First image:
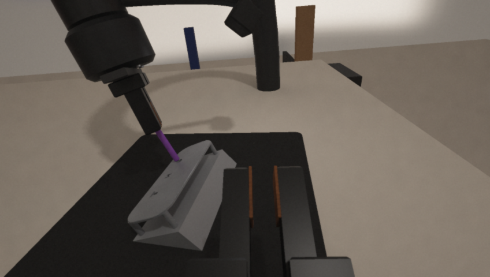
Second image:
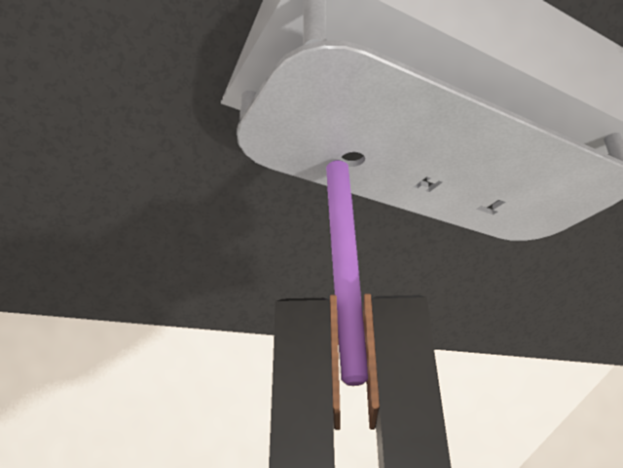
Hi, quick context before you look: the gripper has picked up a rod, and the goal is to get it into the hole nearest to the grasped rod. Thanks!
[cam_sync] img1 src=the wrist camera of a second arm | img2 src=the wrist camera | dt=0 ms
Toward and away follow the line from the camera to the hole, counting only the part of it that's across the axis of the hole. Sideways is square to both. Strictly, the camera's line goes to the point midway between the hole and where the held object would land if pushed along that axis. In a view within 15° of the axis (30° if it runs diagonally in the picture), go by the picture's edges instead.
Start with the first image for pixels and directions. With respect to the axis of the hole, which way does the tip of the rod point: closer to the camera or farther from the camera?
Farther
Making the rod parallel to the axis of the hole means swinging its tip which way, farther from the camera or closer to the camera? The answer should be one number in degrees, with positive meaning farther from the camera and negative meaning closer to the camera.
-2
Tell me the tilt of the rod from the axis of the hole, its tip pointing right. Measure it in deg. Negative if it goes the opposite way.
-1
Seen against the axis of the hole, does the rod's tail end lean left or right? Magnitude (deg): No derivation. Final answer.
Right, 1°
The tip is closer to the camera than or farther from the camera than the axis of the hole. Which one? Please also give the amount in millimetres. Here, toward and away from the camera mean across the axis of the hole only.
Farther, 4 mm
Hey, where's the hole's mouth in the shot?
[179, 161]
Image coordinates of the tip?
[177, 160]
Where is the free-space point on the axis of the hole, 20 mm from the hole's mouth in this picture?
[168, 146]
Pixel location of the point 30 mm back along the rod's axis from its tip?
[162, 137]
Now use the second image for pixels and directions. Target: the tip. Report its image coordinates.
[337, 164]
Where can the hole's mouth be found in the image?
[352, 159]
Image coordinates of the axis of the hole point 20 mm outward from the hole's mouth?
[356, 223]
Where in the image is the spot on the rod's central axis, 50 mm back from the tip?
[351, 340]
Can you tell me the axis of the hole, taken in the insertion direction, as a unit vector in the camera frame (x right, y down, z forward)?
[-0.01, -0.88, 0.48]
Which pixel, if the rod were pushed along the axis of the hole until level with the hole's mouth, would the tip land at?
[337, 163]
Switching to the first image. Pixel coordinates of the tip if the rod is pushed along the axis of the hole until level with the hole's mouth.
[177, 160]
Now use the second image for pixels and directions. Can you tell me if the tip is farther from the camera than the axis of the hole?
Yes
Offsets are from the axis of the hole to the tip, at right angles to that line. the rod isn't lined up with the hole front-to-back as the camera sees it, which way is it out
back, away from the camera
